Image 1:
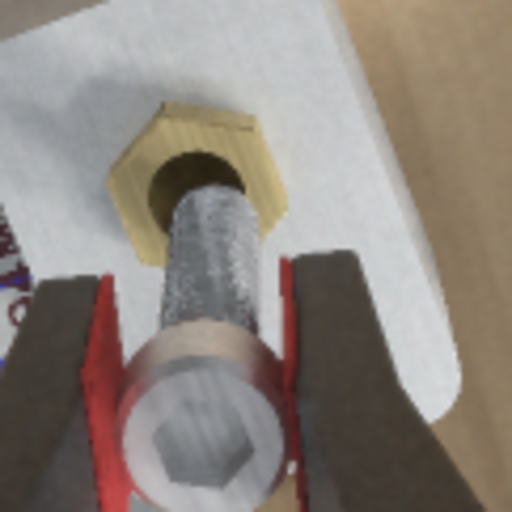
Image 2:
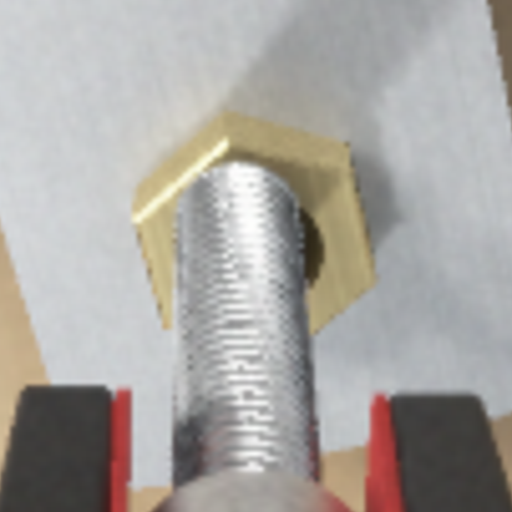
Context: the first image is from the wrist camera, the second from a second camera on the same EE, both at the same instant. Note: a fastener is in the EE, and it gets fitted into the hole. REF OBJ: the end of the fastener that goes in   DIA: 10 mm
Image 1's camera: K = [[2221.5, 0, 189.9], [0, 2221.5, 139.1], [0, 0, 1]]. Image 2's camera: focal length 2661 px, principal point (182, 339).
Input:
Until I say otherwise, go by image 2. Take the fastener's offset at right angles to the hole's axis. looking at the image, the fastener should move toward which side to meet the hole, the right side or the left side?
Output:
the right side
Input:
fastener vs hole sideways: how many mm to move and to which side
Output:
1 mm, right
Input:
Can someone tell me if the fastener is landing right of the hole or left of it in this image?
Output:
It's landing left of it.
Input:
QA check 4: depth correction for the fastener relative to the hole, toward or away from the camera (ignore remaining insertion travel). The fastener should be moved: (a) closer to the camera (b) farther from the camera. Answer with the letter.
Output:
b
